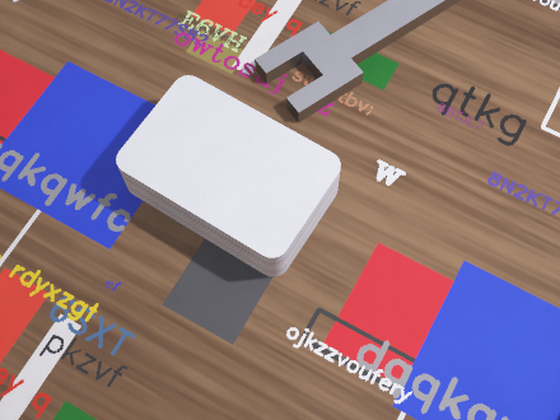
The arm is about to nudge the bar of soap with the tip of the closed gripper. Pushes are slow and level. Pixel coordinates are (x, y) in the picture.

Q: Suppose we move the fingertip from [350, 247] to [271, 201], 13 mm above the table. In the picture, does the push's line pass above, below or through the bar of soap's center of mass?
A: Through it

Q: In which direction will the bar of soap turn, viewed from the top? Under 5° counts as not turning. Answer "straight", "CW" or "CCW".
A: straight
